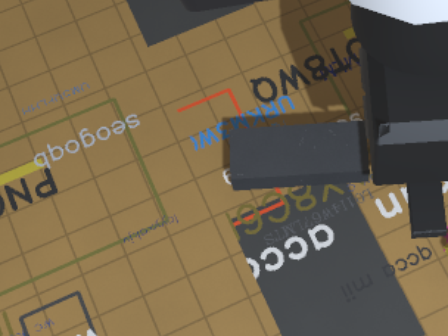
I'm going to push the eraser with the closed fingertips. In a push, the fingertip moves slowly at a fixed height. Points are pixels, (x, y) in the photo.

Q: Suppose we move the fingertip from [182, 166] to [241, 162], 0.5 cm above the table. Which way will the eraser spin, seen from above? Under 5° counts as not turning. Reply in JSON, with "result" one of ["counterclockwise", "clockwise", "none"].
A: {"result": "none"}

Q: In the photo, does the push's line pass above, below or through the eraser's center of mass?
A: Through it

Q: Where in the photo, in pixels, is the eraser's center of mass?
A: [299, 155]

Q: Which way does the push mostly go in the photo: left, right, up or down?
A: right
